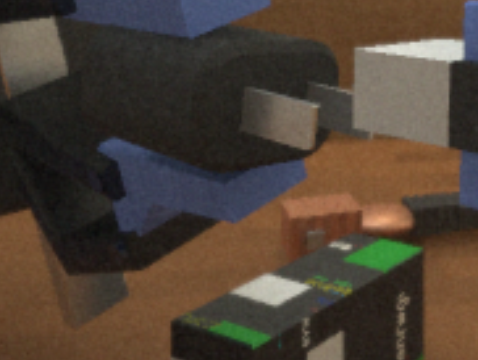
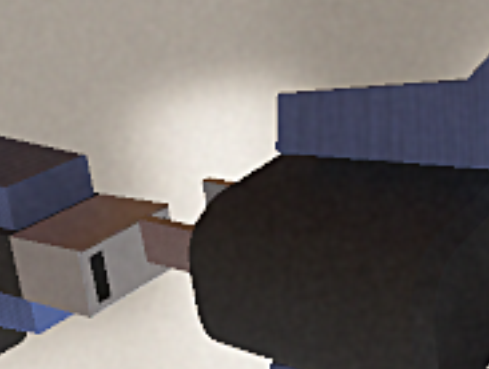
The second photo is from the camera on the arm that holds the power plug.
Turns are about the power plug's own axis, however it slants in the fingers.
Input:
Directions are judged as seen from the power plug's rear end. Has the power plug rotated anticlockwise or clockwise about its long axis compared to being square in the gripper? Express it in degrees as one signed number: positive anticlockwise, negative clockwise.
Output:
+19.8
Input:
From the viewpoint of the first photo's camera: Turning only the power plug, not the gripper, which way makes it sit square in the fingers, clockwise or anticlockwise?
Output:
anticlockwise
